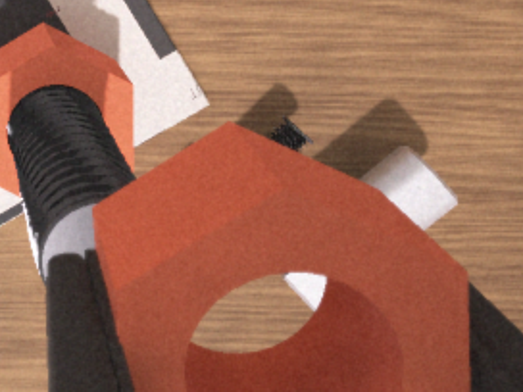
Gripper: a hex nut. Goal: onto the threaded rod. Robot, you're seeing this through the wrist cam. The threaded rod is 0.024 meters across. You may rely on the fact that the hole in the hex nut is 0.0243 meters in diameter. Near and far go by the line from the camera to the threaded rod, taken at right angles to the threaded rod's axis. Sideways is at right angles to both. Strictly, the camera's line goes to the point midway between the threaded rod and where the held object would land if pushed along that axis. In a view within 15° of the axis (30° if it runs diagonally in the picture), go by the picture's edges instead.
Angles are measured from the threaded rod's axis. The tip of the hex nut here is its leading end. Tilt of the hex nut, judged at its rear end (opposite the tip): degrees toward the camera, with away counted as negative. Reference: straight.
3.0°
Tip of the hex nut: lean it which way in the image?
Left
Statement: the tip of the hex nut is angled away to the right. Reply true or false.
true
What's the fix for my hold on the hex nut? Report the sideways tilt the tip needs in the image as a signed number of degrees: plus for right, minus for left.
-2.6°
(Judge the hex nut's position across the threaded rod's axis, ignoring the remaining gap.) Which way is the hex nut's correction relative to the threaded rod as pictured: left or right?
Left
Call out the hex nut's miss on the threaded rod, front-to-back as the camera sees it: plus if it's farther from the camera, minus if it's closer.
-8 mm
